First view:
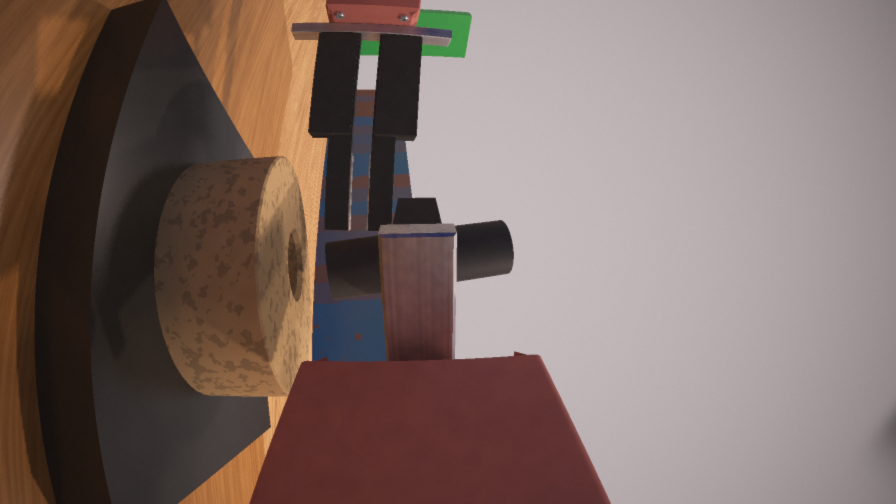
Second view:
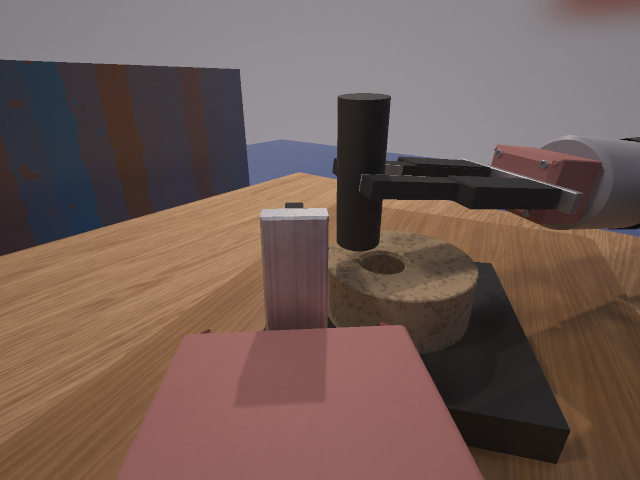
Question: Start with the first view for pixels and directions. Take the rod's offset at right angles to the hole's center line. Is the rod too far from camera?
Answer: Yes
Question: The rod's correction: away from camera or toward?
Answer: Toward the camera.
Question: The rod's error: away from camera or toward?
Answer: Away from the camera.
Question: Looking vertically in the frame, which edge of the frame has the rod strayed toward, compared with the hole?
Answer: The bottom edge
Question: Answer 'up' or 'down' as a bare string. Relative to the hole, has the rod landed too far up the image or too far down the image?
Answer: down
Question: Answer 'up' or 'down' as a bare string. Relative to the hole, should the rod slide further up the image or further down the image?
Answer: up
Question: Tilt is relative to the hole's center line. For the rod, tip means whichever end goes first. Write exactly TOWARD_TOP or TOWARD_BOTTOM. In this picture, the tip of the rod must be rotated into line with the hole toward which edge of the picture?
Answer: TOWARD_TOP
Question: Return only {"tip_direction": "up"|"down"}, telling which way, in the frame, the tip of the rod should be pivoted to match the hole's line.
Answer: {"tip_direction": "up"}
